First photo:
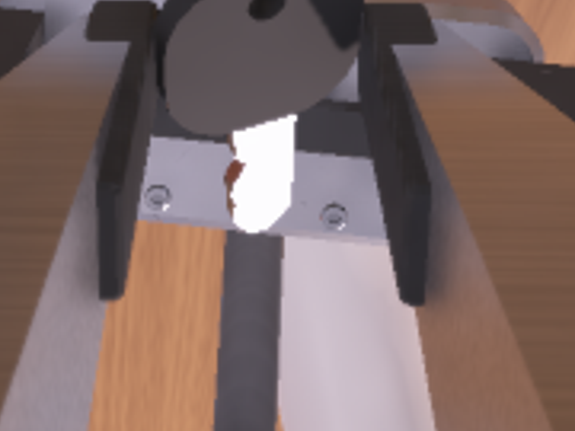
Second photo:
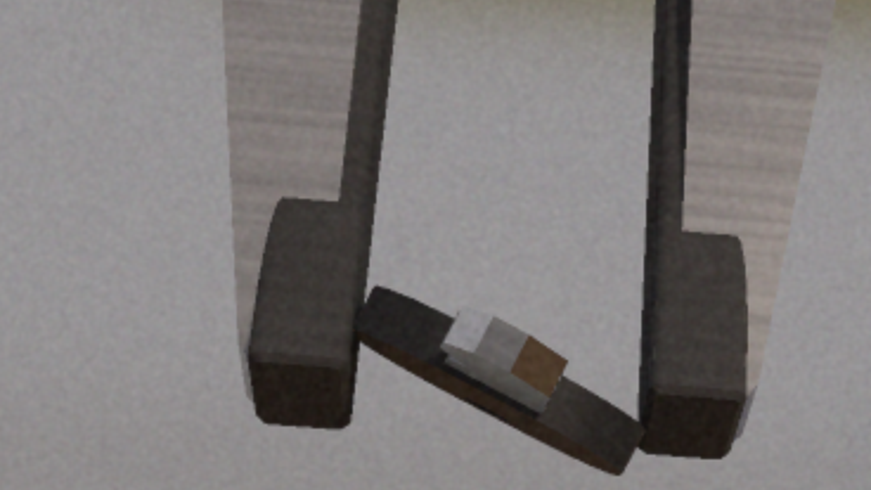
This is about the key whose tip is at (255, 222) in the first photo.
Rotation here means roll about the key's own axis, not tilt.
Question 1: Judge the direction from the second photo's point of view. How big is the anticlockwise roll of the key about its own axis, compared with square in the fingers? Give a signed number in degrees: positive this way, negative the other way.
-23
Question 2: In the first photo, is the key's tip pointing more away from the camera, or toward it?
away
